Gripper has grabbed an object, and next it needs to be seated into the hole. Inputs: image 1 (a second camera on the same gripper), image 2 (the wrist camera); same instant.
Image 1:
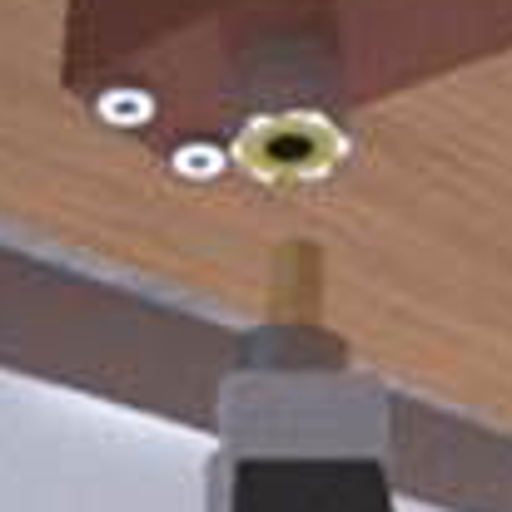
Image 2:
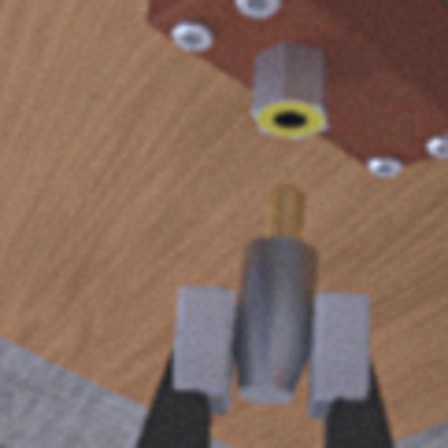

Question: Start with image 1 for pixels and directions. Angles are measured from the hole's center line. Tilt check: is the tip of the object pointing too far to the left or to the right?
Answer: right
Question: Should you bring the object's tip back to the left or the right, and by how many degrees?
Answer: The left, 6°
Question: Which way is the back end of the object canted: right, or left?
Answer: It's canted left.
